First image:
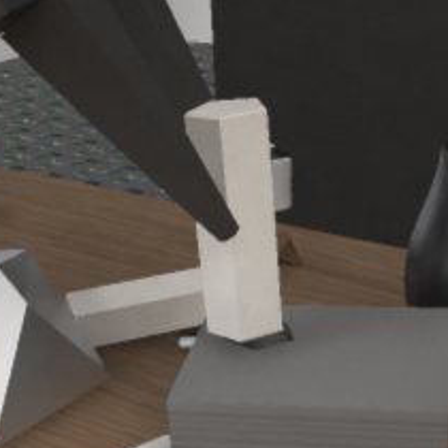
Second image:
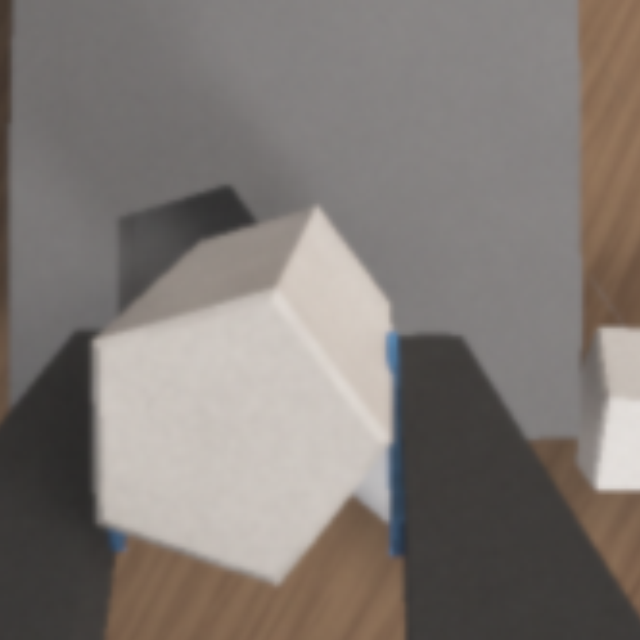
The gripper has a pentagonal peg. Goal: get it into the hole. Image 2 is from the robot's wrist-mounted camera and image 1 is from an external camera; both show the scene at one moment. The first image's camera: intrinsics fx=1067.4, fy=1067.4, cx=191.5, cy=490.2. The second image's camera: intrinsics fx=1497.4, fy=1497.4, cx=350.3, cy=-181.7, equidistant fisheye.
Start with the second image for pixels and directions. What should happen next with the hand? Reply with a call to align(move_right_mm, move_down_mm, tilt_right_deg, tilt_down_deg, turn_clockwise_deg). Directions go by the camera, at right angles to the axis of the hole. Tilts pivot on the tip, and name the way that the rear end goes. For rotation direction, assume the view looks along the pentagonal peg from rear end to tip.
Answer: align(-10.6, -2.1, 1, -3, 0)
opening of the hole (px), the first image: [259, 334]
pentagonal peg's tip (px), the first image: [247, 327]
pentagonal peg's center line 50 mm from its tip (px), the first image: [232, 160]
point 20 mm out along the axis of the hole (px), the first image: [257, 273]
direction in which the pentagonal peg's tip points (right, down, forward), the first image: [0.11, 0.85, 0.51]
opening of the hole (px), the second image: [198, 278]
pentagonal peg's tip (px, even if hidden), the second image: [285, 303]
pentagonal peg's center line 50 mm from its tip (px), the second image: [243, 398]
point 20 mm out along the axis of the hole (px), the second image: [179, 295]
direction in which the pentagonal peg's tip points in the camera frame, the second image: [0.02, 0.16, 0.99]
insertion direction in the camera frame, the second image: [0.00, 0.21, 0.98]
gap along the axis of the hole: 7 mm
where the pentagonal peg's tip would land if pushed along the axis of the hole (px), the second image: [287, 296]
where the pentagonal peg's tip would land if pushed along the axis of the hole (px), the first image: [247, 348]
